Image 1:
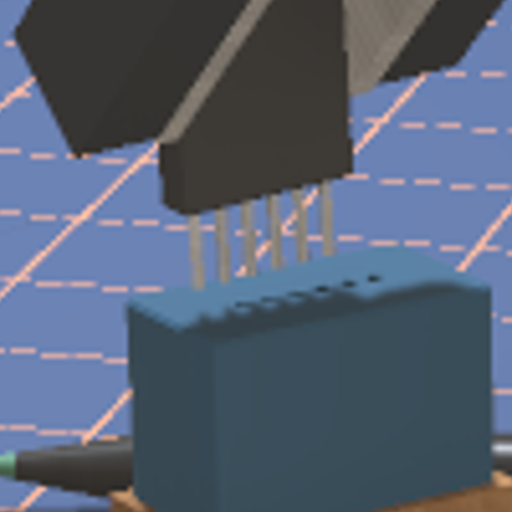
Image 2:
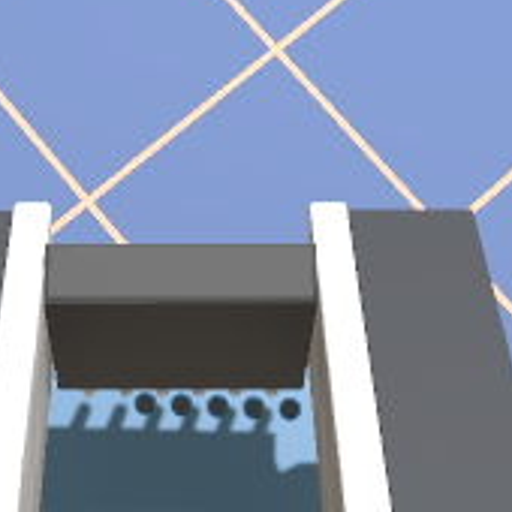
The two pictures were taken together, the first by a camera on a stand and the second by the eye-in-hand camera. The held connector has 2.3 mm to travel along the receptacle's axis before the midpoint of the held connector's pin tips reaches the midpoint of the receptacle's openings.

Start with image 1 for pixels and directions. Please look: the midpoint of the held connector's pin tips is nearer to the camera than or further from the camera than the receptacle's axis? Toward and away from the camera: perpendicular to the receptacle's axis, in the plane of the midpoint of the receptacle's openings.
nearer

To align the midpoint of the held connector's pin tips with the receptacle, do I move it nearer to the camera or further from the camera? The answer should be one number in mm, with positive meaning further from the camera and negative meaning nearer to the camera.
2

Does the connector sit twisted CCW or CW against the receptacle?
It sits twisted 2° CCW.

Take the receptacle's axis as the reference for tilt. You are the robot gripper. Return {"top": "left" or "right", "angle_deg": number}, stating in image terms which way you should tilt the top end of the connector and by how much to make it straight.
{"top": "right", "angle_deg": 2}

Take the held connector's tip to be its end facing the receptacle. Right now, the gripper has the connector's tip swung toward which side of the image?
Right

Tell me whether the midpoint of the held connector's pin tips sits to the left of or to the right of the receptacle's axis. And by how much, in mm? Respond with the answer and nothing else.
4 mm left
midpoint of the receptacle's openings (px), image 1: [309, 290]
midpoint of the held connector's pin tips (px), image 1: [264, 270]
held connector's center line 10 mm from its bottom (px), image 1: [256, 150]
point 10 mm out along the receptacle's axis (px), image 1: [306, 171]
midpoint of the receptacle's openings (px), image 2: [235, 407]
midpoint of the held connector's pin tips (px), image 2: [180, 389]
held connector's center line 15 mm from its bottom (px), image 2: [180, 329]
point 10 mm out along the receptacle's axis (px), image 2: [244, 370]
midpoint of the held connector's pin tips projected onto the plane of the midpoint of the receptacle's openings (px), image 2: [179, 397]
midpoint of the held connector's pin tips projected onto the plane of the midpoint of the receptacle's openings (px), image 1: [265, 297]

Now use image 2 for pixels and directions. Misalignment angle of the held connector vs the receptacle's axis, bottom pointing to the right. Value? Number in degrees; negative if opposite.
2
